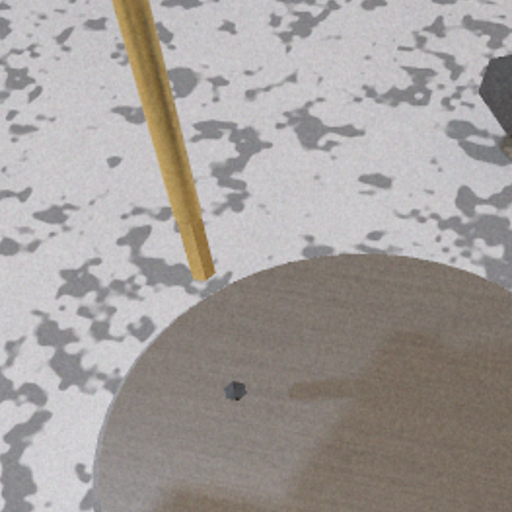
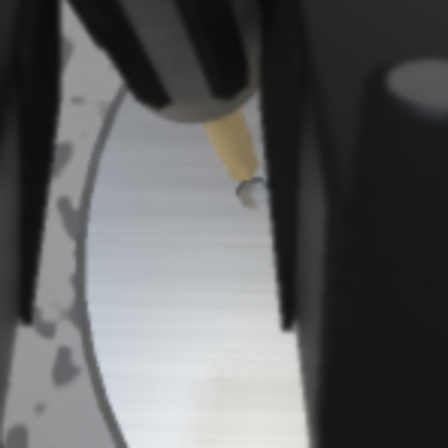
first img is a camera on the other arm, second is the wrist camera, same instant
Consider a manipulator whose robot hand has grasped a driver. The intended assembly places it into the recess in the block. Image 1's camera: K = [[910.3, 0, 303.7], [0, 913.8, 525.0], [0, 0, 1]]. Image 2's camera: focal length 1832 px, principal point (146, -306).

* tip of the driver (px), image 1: (203, 272)
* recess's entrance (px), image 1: (235, 390)
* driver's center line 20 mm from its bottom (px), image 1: (169, 145)
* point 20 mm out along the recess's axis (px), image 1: (219, 305)
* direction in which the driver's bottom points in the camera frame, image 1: [0.10, 0.48, 0.87]
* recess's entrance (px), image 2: (253, 192)
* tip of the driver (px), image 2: (241, 164)
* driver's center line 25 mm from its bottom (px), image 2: (223, 120)
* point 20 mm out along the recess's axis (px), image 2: (252, 165)
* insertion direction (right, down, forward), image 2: [0.06, 0.39, 0.92]
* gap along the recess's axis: 27.2 mm
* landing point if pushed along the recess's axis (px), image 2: (243, 201)
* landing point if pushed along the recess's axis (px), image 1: (227, 395)

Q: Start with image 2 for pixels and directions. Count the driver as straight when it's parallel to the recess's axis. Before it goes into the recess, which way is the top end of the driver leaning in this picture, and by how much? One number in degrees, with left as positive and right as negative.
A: 3°

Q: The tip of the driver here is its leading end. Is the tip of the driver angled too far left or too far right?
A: Too far right

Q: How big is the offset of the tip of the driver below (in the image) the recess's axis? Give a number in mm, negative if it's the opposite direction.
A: 1.0

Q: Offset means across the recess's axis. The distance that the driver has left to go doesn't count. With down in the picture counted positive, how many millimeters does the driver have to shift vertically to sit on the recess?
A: -1.0 mm
